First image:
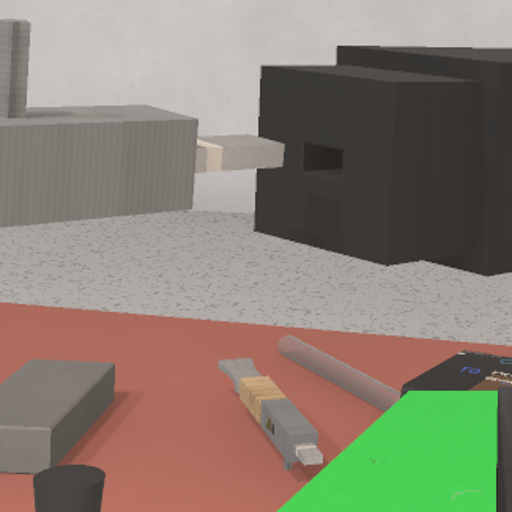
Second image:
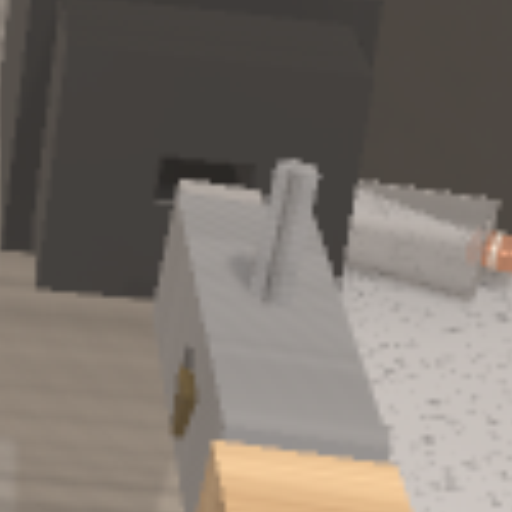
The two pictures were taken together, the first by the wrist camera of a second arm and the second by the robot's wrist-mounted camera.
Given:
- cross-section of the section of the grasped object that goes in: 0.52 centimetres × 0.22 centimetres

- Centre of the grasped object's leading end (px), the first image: (267, 150)
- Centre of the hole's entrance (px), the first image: (320, 161)
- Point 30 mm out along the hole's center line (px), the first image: (21, 181)
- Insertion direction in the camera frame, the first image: [0.65, -0.02, 0.76]
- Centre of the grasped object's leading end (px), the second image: (216, 199)
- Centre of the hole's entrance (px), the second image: (204, 184)
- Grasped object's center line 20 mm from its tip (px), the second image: (247, 328)
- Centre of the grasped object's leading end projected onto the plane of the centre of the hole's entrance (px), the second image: (207, 164)
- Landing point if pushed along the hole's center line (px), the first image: (321, 147)
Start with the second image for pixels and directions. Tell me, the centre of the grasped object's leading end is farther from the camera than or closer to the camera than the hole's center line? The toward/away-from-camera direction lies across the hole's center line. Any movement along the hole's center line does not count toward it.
Closer
